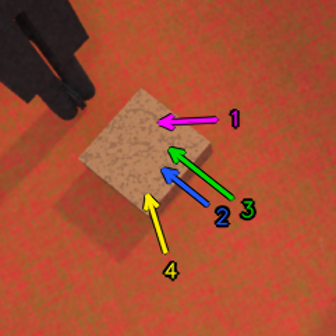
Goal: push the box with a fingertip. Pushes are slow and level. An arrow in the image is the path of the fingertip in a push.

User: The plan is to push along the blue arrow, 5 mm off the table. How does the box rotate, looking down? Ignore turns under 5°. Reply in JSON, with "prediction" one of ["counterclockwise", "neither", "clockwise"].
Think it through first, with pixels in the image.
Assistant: The push goes from [206, 204] to [164, 170].
In the image, it goes mostly left.
The center of mass is at [147, 155].
The push's line passes through the center of mass.
Pushing left, through the center of mass, slides it with almost no turn.
Answer: {"prediction": "neither"}
